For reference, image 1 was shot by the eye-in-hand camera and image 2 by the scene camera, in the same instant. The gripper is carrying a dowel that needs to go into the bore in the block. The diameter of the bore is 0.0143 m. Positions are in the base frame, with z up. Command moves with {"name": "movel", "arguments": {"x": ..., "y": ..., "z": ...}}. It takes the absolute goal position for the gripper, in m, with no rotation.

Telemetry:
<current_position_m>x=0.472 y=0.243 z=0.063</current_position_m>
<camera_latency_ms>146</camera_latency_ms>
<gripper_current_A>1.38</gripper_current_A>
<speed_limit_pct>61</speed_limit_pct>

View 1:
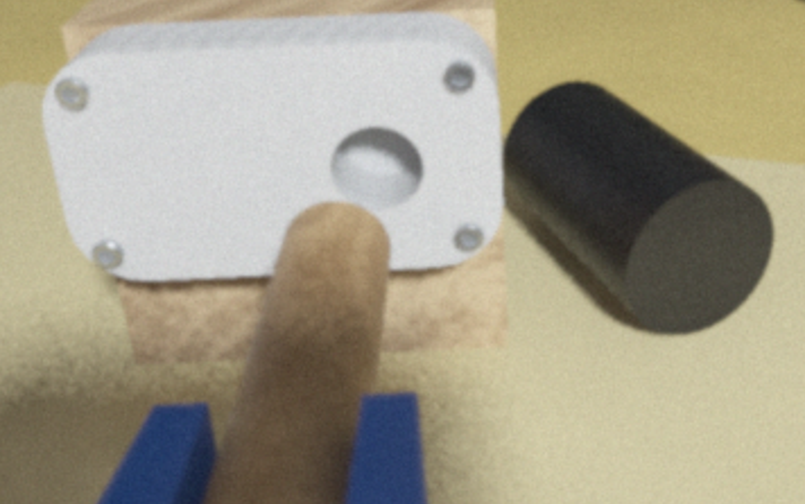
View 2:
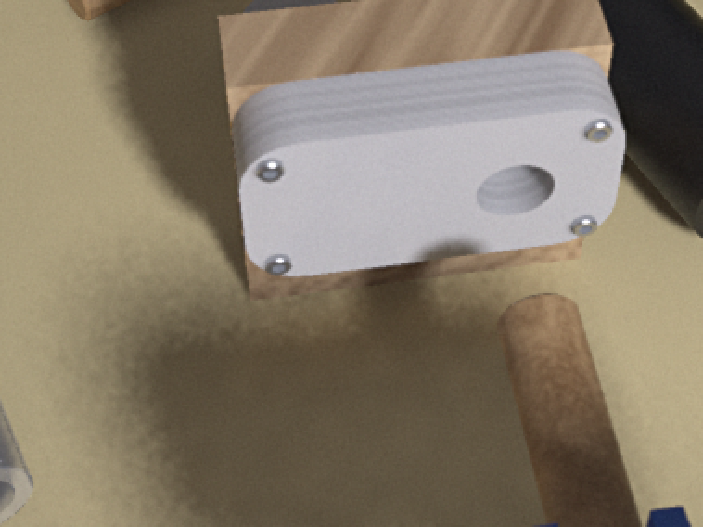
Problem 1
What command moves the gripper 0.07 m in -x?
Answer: {"name": "movel", "arguments": {"x": 0.402, "y": 0.243, "z": 0.063}}
